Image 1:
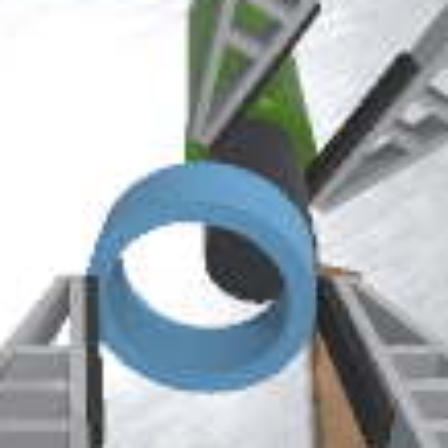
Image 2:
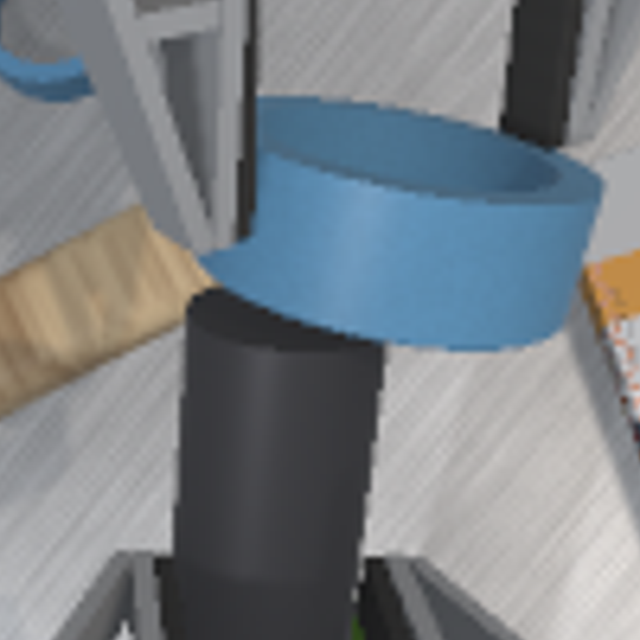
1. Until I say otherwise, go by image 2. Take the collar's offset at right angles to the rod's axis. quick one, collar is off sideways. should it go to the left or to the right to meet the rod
to the left
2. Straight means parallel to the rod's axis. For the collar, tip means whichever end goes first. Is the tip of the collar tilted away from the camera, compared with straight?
No
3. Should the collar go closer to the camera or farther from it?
Closer
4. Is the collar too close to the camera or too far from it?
Too far
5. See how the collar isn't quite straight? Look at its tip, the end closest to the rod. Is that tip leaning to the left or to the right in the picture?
Left
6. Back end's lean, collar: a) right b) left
a
